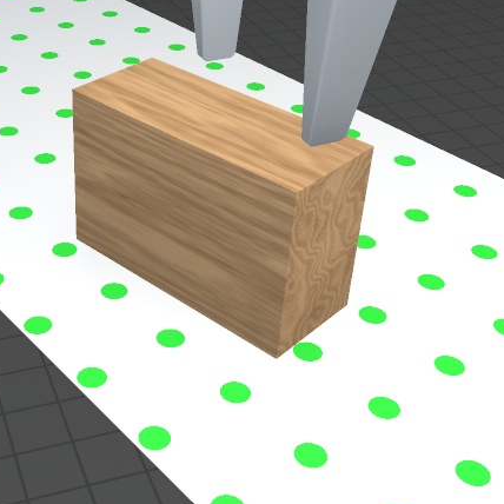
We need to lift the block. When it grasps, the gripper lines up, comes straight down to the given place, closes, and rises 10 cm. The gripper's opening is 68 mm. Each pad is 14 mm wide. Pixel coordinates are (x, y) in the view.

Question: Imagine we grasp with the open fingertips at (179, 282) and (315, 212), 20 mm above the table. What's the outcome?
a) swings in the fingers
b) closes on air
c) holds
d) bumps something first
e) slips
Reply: c
